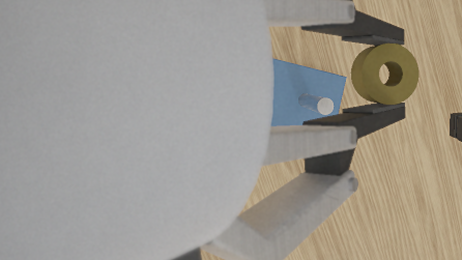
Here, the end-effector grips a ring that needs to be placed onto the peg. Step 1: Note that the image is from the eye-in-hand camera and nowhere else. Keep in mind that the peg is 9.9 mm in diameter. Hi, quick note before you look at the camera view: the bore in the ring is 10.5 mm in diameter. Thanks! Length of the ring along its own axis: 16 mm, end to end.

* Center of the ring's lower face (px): (378, 74)
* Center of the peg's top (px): (325, 106)
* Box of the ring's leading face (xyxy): [350, 45, 403, 102]
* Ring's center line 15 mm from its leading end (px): (390, 73)
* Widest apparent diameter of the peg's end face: 17 px
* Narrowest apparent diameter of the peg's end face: 16 px
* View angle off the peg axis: 14°
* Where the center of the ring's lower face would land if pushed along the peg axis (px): (340, 74)

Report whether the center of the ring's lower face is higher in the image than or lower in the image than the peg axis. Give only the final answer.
Higher

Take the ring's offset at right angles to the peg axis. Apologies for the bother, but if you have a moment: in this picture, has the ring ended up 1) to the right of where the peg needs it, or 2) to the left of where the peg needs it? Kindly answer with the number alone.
1

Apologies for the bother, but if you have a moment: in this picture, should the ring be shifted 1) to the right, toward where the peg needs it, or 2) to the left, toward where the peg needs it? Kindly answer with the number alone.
2

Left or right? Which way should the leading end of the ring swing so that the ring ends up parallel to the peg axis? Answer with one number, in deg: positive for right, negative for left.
0
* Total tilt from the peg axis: 0°
